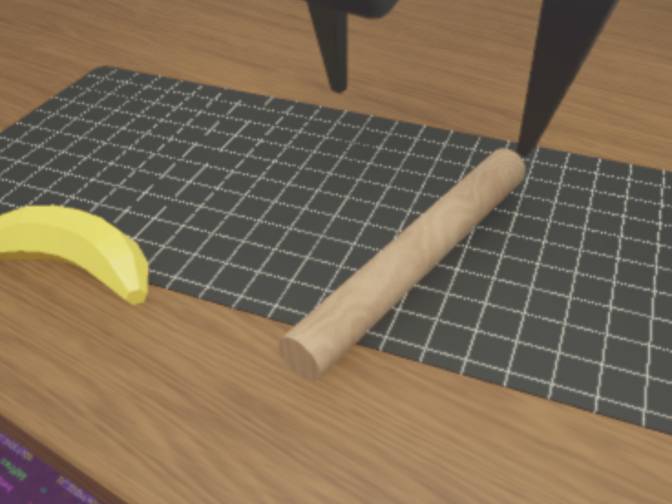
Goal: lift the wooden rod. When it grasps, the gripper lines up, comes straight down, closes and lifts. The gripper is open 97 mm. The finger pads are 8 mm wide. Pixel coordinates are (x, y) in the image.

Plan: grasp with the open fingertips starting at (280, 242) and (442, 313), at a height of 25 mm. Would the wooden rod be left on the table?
Yes
